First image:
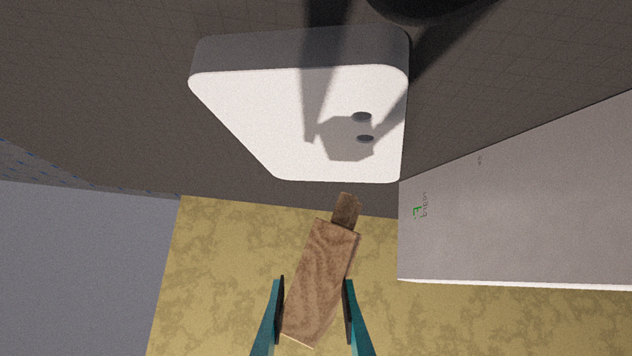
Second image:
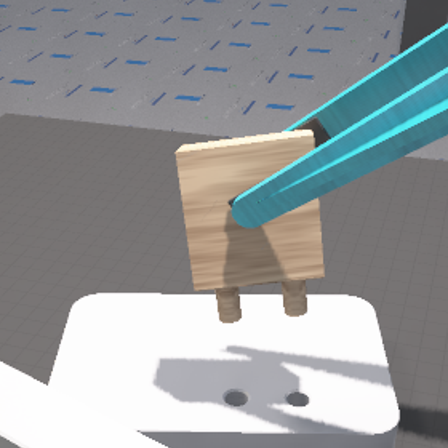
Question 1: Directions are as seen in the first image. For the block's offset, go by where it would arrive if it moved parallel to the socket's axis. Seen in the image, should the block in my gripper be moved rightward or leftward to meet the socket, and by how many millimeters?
Rightward, 3 mm
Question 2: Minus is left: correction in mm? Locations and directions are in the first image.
3 mm
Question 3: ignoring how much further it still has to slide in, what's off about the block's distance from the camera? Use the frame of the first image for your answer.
it's too far
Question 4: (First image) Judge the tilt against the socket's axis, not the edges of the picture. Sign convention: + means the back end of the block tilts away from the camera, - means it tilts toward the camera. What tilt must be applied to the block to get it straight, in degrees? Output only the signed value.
-9
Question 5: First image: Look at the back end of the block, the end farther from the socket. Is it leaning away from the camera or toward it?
Away
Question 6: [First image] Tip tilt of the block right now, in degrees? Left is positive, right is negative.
-16°
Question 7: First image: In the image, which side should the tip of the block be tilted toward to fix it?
Left
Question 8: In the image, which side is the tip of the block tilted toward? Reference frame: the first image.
Right
